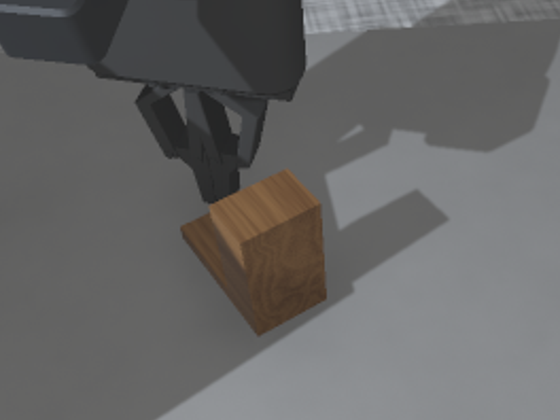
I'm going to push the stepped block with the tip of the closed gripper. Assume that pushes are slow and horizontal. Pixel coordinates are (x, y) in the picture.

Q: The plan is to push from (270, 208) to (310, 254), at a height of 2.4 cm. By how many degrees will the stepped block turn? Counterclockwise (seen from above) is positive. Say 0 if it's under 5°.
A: -43
